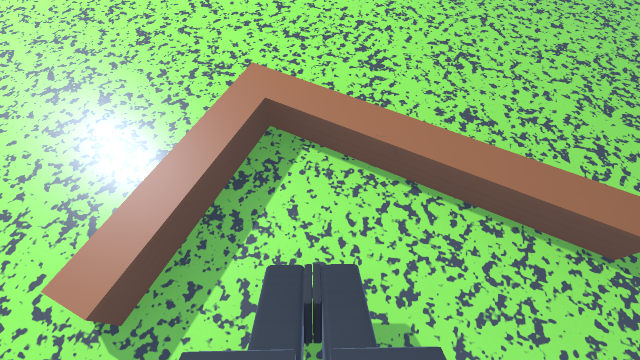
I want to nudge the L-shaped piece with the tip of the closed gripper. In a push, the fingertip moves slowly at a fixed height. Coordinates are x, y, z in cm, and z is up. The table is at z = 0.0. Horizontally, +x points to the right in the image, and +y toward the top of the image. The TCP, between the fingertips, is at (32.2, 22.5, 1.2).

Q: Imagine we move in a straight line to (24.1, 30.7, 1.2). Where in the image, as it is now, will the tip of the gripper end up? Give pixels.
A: (125, 82)

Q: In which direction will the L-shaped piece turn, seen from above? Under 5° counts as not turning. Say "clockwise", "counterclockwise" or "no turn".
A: clockwise
